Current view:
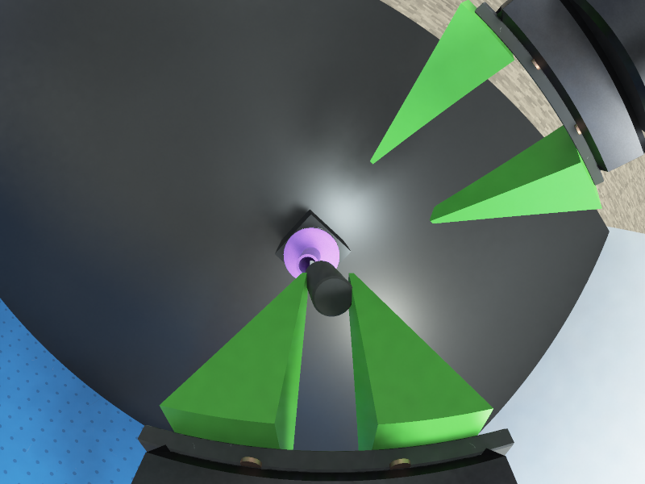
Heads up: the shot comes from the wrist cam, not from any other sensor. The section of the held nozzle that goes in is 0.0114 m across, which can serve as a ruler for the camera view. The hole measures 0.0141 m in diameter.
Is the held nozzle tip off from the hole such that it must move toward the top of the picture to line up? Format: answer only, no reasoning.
no
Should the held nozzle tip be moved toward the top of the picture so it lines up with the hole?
no
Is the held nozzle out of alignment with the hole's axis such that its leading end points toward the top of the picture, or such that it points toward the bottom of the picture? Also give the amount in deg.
1 degree up
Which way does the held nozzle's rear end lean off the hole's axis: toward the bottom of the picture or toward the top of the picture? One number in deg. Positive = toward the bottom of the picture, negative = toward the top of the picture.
1
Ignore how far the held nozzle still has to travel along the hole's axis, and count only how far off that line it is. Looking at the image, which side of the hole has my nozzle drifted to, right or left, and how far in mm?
Right, 3.9 mm
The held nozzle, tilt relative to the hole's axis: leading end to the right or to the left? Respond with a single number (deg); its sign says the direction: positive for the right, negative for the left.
-10
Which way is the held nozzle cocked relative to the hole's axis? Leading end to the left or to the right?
left
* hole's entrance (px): (307, 265)
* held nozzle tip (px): (311, 261)
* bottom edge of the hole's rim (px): (307, 274)
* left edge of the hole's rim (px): (298, 265)
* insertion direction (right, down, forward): [0.02, -0.10, 0.99]
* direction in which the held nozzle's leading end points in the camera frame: [-0.15, -0.12, 0.98]
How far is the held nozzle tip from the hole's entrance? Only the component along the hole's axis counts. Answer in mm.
Unclear when looking along the axis: probably 9 to 33 mm. A look from the side would settle it.
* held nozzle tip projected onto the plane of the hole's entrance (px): (312, 258)
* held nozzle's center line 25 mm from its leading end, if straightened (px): (309, 268)
